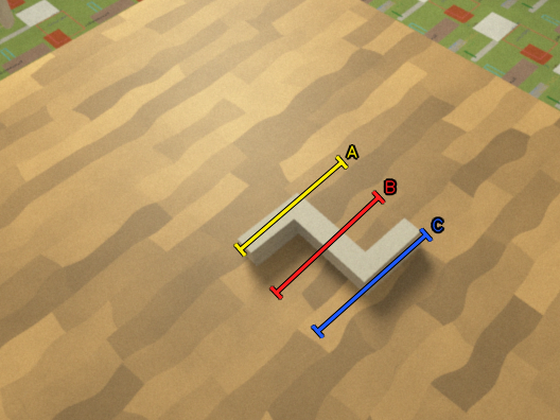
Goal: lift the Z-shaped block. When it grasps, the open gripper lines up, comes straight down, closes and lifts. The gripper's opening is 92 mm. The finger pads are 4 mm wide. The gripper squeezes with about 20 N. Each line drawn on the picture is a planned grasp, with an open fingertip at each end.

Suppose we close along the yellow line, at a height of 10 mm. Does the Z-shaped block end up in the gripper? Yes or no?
No
